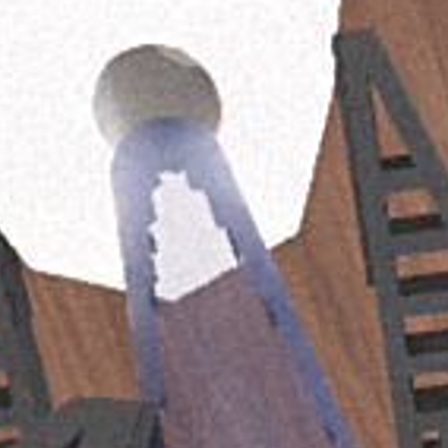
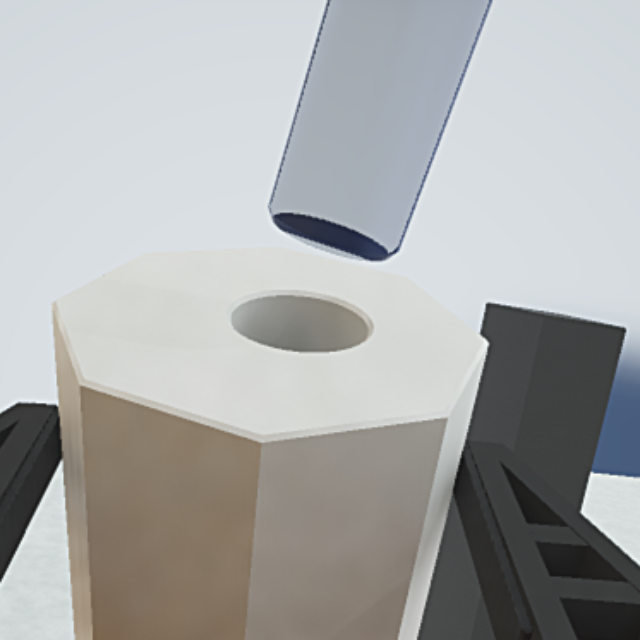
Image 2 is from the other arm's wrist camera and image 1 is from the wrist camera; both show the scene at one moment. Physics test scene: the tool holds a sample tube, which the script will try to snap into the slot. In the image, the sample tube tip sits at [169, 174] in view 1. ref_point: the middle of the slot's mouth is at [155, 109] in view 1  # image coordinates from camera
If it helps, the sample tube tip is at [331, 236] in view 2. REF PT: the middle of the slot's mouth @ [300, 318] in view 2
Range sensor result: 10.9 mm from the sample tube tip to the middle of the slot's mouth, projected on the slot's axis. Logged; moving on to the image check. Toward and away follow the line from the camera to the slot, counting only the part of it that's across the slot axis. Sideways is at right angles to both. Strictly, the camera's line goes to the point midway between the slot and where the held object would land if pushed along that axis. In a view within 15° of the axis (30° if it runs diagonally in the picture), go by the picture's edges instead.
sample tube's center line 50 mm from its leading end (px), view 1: [212, 323]
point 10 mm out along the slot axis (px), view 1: [144, 136]
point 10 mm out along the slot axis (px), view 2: [309, 229]
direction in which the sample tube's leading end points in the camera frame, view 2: [-0.29, 0.84, 0.46]
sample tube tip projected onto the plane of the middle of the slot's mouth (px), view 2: [318, 338]
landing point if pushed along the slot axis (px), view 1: [180, 142]
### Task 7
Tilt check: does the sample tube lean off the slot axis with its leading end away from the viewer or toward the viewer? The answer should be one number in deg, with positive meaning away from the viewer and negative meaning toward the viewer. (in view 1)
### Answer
9
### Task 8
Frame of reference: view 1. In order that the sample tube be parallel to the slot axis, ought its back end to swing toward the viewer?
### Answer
no
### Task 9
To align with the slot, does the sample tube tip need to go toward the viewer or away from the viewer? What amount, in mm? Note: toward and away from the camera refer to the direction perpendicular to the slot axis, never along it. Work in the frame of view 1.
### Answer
toward, 2.7 mm
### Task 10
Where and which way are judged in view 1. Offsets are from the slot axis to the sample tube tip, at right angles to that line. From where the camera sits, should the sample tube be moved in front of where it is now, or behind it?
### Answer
in front
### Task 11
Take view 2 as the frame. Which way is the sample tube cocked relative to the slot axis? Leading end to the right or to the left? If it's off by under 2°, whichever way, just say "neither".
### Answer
left
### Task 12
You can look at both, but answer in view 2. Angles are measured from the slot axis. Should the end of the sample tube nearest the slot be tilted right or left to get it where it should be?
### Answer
right
